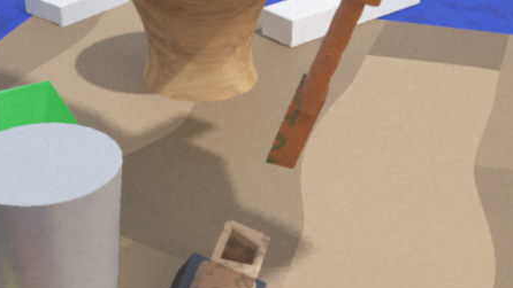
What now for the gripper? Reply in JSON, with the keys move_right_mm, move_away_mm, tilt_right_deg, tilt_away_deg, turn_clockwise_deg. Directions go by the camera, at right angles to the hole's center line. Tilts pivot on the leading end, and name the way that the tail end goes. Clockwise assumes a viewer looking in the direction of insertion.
{"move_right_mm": 0.0, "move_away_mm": -0.1, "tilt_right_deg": 0, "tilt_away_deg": 0, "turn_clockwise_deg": 0}
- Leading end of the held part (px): x=282, y=156
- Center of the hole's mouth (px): x=241, y=247
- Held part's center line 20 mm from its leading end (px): x=316, y=82
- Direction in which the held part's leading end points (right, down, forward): [-0.32, 0.76, 0.57]
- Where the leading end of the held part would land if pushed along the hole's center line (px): x=241, y=247
